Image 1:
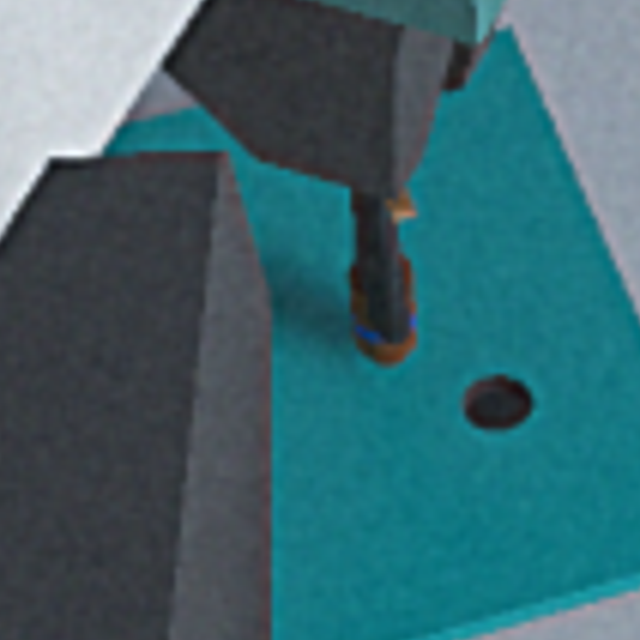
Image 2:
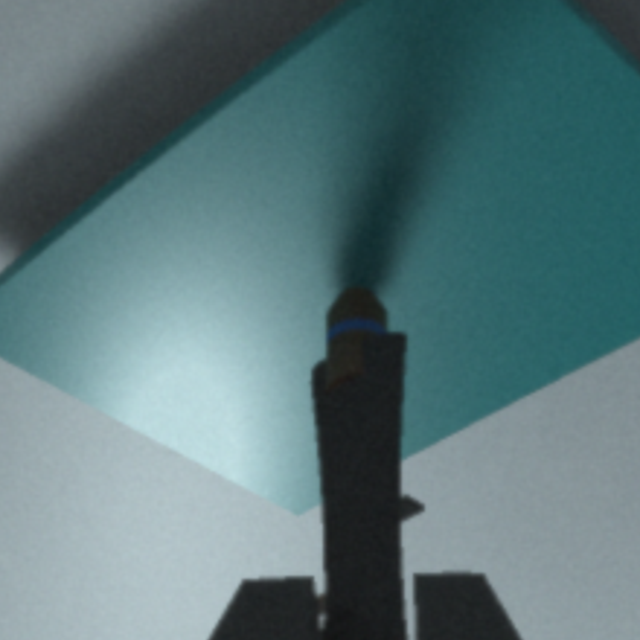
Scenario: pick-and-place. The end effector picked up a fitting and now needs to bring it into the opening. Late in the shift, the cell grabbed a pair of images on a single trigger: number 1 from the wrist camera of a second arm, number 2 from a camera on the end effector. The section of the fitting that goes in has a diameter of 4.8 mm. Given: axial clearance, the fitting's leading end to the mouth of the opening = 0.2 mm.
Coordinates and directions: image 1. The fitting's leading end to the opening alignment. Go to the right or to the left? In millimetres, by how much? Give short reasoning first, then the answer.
Tip at (387, 351), opening at (497, 403)
Gap along the axis ≈ 0.2 mm
Pushed straight in, it lands at (387, 352)
Its miss has a component of 103.8 px to the left
Scale that way ≈ 13.22 px/mm
Offset = 103.8 / 13.22 = 7.9 mm
=> 7.9 mm right
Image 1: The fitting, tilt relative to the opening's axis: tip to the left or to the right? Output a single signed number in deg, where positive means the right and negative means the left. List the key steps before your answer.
Tip at (387, 351)
10 mm back along its center line: (379, 264)
If it were straight, that would be at (376, 265)
The difference has a component of 2.4 px to the right
At about 13.54 px/mm, that's 2.4 / 13.54 = 0.2 mm
Its back end leans asin(0.2 / 10) = 1° that way, so its tip points to the left
=> -1
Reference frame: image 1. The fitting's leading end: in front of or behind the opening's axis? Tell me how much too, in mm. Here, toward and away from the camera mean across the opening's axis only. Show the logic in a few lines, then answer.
Image 1: tip at (387, 351), opening at (497, 403)
Image 2: tip at (356, 299), opening at (343, 374)
Let g be the gap along the axis, d the offset away from image 1's camera, and s the offset to the right in image 1
s ≈ -7.9 mm
In image 1 it looks 4.7 mm out along the axis: 0.62 g + 0.78 d + 0.02 s = 4.7
In image 2 it looks -5.9 mm out along the axis: 0.79 g - 0.33 d + 0.52 s = -5.9
Solving: g = 0.3 mm, d = 6.0 mm
=> 6.0 mm behind
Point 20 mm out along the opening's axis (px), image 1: (482, 229)
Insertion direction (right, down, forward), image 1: [0.00, 0.63, 0.78]
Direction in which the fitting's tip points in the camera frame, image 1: [-0.02, 0.64, 0.77]
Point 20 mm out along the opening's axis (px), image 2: (342, 581)
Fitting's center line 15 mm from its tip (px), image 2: (359, 457)
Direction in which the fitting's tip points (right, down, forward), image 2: [-0.04, -0.90, 0.44]
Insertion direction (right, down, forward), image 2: [-0.02, -0.89, 0.45]
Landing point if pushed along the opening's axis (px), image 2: (356, 298)
